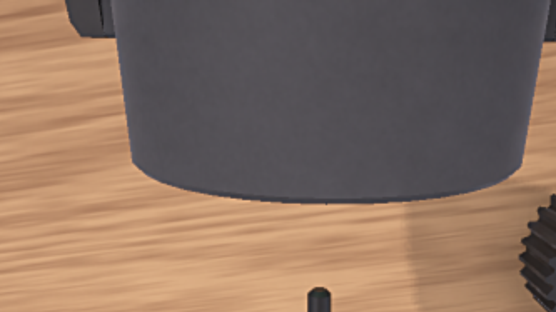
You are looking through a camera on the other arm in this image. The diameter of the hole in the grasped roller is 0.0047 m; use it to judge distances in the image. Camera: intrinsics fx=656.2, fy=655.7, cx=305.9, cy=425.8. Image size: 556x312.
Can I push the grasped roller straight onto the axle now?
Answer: No. Swing the grasped roller's back end 3 degrees further from the camera, pivoting on its leading end. Then slide it straight on.
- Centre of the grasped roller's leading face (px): [325, 157]
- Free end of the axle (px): [319, 289]
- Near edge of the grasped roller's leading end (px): [325, 206]
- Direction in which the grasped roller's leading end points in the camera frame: [-0.01, 0.84, 0.54]
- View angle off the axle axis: 72 degrees
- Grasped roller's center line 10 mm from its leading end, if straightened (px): [327, 68]
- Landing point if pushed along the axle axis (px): [322, 289]
